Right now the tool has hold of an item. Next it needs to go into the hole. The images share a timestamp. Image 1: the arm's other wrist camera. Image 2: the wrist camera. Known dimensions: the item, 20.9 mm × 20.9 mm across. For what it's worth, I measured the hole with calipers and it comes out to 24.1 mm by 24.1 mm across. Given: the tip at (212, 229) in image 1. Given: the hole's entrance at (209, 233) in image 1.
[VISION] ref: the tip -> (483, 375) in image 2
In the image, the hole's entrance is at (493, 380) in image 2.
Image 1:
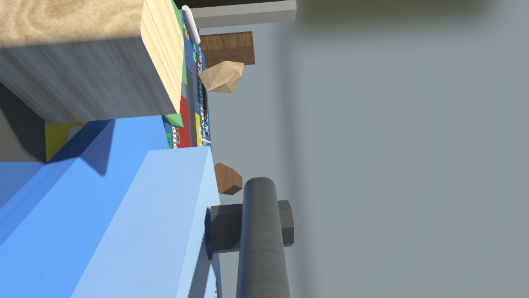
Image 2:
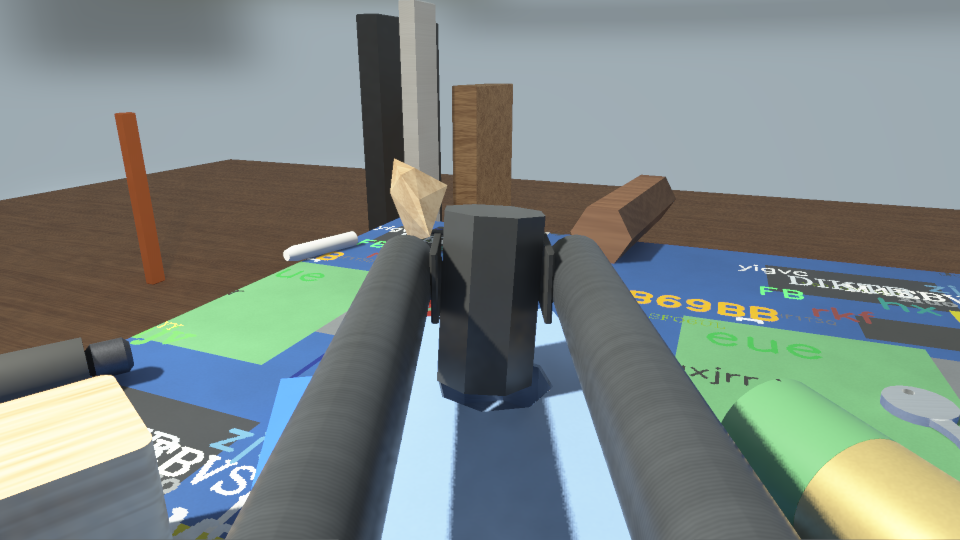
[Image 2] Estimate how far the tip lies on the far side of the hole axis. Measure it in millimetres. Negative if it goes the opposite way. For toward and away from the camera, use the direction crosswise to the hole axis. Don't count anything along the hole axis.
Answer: -0.5
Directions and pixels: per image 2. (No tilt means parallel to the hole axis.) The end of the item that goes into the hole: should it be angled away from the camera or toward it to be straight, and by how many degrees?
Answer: Away from the camera, 6.1°
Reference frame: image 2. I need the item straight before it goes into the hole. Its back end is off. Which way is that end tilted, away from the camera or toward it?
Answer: Away from the camera.
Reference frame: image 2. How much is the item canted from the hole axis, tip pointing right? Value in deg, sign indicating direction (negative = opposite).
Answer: -3.1
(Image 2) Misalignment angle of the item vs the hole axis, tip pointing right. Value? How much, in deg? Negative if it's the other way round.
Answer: -3.1
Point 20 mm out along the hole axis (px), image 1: (251, 230)
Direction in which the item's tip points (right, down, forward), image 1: [-0.99, 0.06, -0.11]
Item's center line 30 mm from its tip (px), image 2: (492, 246)
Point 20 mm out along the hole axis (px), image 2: (494, 299)
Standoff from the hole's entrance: 1.5 mm
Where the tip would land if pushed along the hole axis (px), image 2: (483, 381)
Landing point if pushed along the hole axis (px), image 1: (209, 230)
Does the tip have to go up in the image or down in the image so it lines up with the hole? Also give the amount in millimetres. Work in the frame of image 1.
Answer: Down, 1.7 mm
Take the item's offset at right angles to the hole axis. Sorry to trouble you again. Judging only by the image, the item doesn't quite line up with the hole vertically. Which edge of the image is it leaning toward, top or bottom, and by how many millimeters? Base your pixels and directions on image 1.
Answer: Top, 1.7 mm
